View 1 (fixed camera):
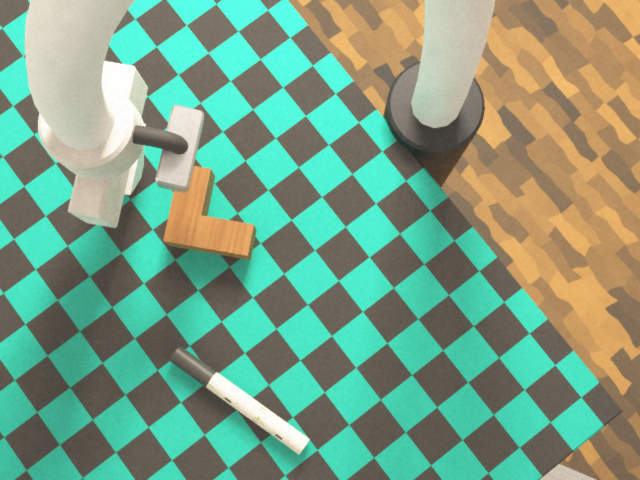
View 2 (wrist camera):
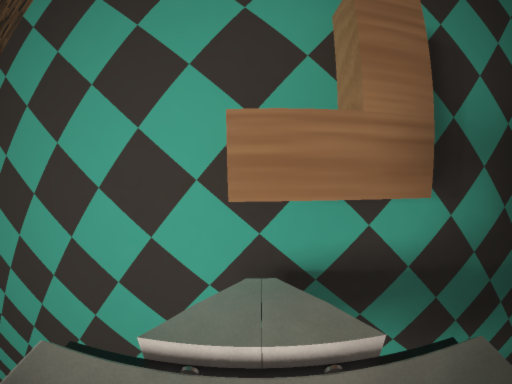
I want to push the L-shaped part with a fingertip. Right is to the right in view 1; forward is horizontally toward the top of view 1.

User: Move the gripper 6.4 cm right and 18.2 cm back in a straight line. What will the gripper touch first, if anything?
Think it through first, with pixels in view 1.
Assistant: Path of the gripper's tip: [133, 170] to [198, 371]
Height above the table: 1.2 cm to 1.2 cm
After 7.0 cm, a finger hits the L-shaped part at [163, 240].
Answer: The L-shaped part
